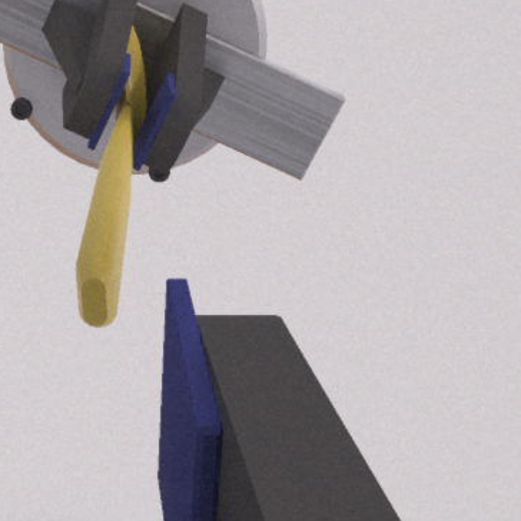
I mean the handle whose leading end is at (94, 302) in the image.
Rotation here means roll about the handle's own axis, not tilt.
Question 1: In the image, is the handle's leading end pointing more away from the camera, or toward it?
Toward

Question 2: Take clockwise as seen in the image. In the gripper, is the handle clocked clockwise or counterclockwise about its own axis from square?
Counterclockwise

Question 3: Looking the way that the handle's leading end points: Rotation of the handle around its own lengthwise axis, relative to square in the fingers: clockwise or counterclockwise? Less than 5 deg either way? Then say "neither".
Clockwise

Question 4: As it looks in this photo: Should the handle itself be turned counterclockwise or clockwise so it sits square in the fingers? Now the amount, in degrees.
28.8 deg clockwise

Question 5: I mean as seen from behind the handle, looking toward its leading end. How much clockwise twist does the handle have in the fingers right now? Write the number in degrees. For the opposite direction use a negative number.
28.8
